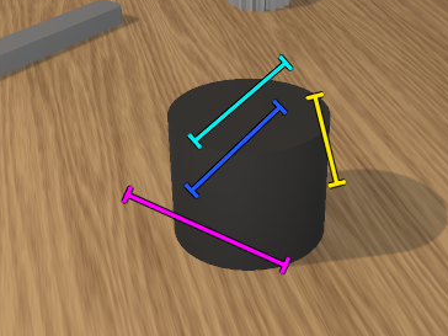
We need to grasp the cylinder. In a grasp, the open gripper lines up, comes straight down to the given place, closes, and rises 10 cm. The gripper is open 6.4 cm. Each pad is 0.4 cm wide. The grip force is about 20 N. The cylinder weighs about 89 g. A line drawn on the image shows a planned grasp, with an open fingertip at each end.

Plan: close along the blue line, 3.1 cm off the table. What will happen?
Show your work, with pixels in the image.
Open fingertips: (191, 190) and (279, 107)
Way in: clear.
The fingers overlap it by 1.3 cm from their tips.
Width at the pads: 5.2 cm
Once gripped, the pads press on it about 5° from head-on.
Weight: about 89 g
Center of mass: (249, 170), 0.4 cm horizontally from the middle of where it's gripped
The pads can hold that.
Answer: It's held firmly, and lifts cleanly.
